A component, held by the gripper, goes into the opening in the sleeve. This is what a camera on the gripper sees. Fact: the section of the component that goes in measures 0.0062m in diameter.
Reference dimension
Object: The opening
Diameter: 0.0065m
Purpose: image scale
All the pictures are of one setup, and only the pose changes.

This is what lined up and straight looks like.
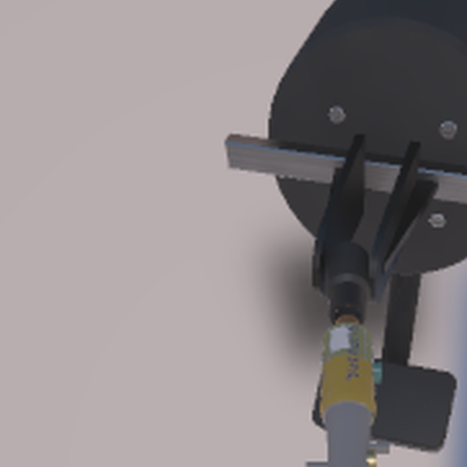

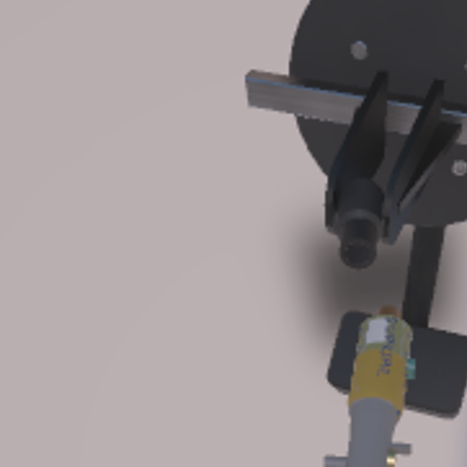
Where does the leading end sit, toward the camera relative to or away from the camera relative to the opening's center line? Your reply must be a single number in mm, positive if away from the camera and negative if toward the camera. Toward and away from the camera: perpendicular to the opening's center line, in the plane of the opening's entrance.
8
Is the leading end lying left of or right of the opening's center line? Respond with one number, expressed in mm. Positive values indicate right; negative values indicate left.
9

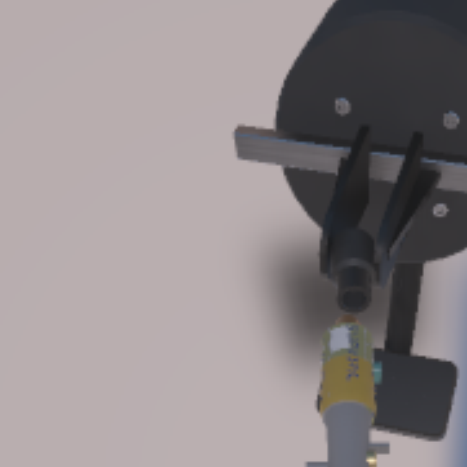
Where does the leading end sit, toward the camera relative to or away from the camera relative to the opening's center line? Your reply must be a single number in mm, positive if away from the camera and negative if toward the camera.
-2
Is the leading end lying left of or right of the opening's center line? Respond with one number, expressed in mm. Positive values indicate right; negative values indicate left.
-2

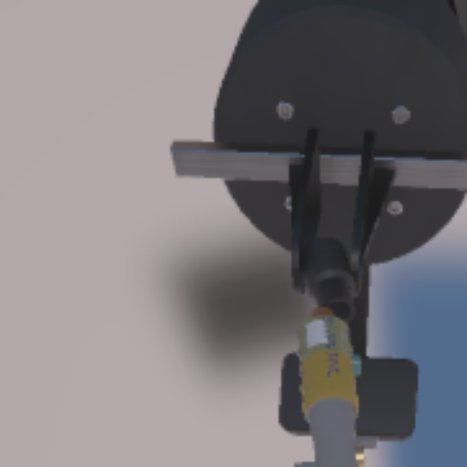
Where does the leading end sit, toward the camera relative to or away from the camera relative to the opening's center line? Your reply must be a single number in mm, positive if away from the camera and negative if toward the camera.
-1
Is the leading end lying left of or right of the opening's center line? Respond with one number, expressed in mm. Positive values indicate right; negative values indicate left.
-4

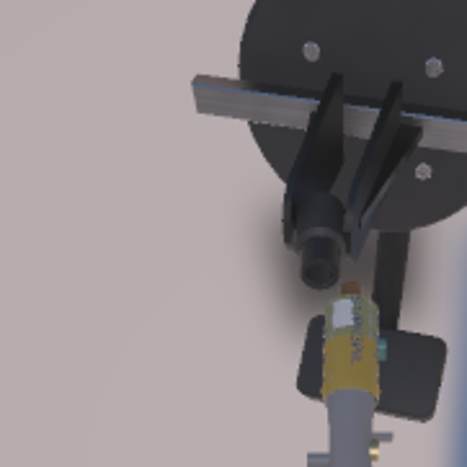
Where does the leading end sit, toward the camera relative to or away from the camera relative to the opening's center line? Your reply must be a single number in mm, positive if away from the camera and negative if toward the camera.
4
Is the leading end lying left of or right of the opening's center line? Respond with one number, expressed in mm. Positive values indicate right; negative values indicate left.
8

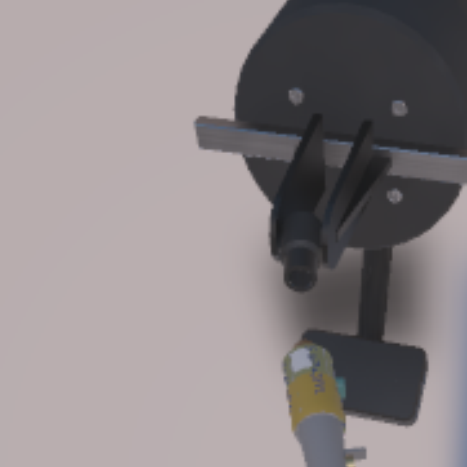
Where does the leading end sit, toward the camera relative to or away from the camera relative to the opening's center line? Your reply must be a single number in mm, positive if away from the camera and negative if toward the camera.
3
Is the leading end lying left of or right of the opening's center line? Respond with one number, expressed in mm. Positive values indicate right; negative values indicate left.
2

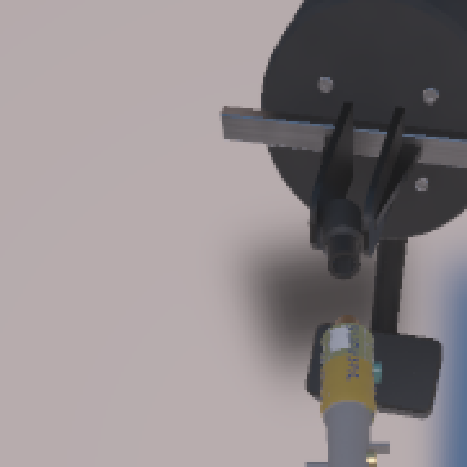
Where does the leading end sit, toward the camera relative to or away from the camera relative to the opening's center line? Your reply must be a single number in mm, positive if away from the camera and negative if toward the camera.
-1
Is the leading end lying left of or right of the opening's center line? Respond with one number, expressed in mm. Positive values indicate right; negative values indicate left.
0

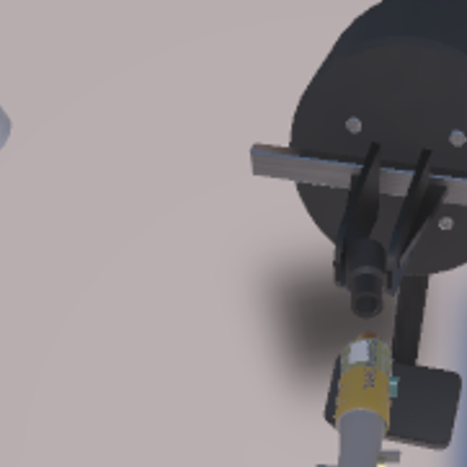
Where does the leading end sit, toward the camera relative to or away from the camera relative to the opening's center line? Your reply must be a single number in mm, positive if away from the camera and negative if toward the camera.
-2
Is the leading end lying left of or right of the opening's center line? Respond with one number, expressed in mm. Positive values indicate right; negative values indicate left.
0
